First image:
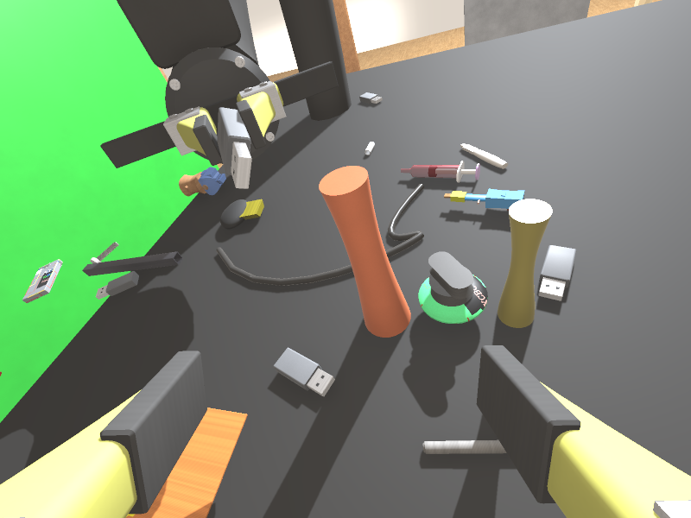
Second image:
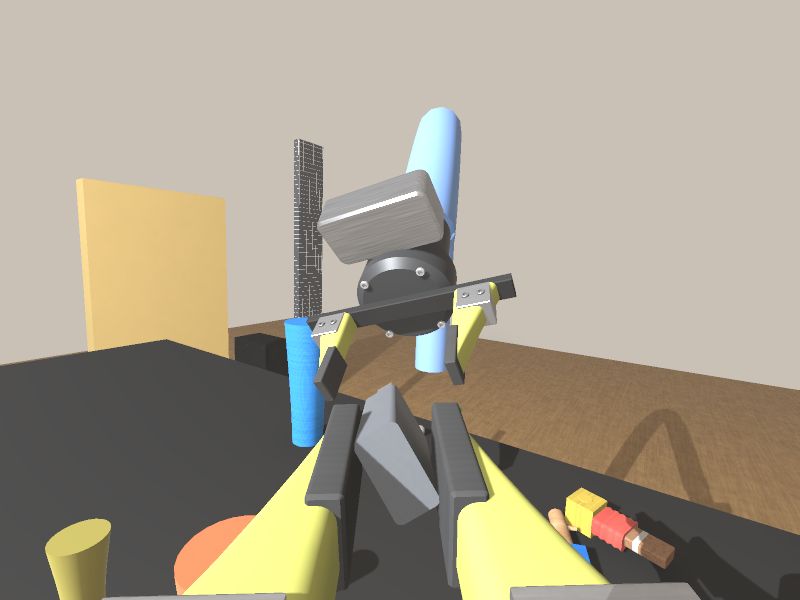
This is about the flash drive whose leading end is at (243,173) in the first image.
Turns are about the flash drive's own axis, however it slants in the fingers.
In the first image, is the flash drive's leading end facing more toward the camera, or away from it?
Toward
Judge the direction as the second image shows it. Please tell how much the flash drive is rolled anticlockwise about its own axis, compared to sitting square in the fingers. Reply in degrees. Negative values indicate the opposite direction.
29
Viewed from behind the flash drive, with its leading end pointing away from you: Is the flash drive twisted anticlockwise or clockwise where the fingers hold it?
Anticlockwise
